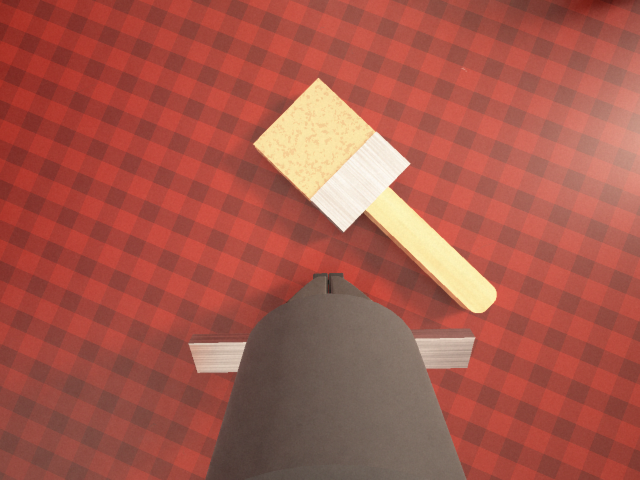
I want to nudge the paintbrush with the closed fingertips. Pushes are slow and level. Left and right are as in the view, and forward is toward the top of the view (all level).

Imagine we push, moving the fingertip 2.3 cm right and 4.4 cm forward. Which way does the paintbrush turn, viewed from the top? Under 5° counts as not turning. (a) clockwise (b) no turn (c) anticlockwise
b
